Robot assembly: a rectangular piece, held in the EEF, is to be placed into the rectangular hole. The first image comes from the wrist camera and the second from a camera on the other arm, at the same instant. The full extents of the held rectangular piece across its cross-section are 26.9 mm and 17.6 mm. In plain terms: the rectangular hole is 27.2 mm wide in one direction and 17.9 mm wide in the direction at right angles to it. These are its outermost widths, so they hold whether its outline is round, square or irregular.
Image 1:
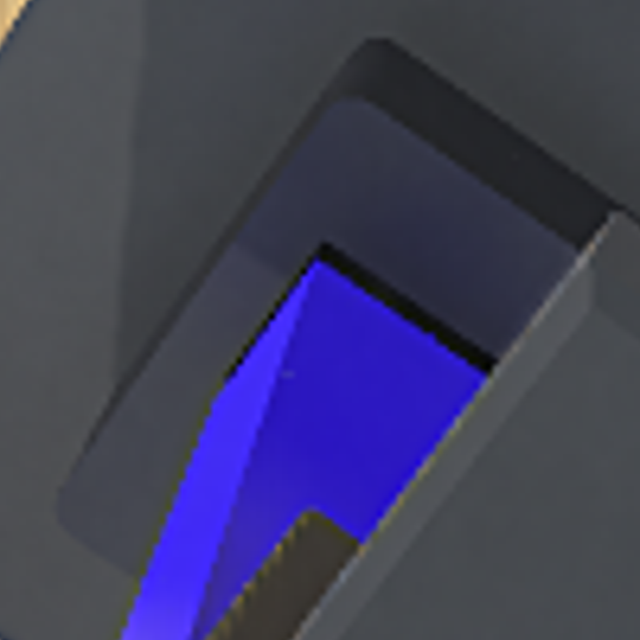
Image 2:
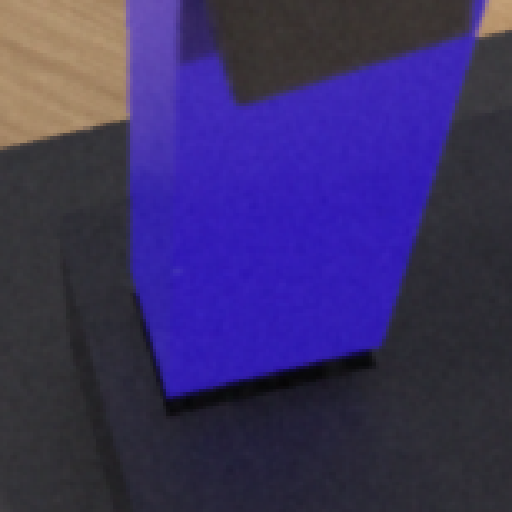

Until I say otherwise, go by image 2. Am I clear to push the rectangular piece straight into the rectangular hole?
Yes. It's lined up and straight, so push it straight in.

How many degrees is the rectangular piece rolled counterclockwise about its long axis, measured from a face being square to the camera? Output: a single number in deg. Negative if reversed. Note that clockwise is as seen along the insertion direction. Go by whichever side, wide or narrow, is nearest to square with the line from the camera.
23

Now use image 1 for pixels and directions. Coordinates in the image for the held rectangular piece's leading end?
(379, 408)

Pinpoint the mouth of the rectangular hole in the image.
(384, 387)

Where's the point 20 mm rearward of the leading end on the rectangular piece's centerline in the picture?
(364, 483)

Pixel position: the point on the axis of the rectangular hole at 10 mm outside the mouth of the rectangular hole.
(378, 421)

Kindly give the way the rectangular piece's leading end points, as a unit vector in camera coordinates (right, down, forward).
[-0.12, -0.34, 0.93]

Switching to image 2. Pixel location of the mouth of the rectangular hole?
(252, 329)

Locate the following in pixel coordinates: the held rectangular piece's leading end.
(254, 308)

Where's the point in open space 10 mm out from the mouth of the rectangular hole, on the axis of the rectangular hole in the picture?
(257, 293)

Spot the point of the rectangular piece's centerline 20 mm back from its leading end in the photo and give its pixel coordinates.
(265, 229)

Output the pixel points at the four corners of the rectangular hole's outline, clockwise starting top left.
(131, 293), (335, 244), (376, 366), (167, 417)

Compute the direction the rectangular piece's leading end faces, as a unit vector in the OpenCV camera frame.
[0.04, 0.35, 0.94]

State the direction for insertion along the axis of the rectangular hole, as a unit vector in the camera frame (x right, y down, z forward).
[0.04, 0.36, 0.93]

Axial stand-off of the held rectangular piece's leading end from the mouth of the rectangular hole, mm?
6 mm

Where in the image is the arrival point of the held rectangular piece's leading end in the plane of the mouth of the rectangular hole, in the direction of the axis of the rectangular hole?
(252, 330)

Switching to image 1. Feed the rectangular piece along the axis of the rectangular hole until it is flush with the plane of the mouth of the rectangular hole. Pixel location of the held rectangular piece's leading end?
(383, 387)

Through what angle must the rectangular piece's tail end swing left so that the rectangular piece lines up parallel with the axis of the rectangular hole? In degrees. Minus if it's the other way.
0
